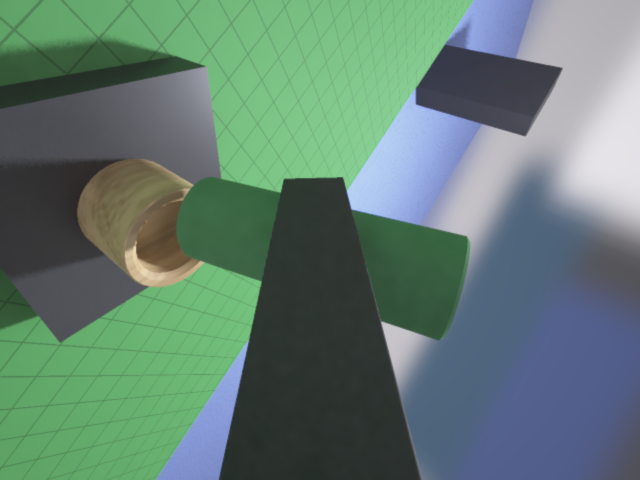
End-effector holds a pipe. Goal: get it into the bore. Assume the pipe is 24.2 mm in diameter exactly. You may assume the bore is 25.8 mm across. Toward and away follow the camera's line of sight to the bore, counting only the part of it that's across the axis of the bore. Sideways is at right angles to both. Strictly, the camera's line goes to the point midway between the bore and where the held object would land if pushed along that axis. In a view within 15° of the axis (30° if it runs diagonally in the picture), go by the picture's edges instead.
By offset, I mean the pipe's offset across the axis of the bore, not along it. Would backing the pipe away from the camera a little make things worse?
No
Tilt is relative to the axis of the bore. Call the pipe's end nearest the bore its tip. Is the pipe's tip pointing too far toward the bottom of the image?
Yes
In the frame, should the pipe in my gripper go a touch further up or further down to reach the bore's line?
down
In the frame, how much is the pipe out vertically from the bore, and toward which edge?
10.0 mm, toward the top edge
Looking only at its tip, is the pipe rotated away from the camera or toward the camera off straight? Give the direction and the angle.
Toward the camera, 4°
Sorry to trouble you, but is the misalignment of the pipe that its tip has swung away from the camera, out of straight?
No
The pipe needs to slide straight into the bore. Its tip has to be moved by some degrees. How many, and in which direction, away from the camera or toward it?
4 degrees, away from the camera.
